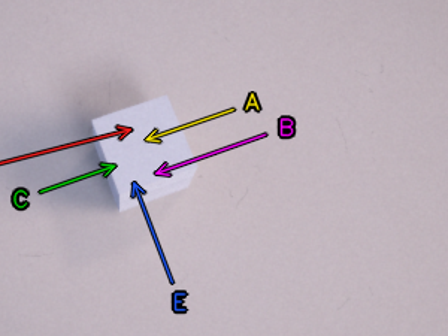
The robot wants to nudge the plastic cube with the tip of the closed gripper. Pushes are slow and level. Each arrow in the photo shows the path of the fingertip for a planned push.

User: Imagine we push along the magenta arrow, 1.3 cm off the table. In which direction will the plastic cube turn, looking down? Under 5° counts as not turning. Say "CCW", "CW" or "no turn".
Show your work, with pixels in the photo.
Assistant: The push goes from (265, 134) to (156, 173).
In the photo, it goes mostly left.
The center of mass is at (142, 155).
The push's line passes below the center of mass.
Pushing left, below the center of mass, turns it clockwise.
Answer: CW
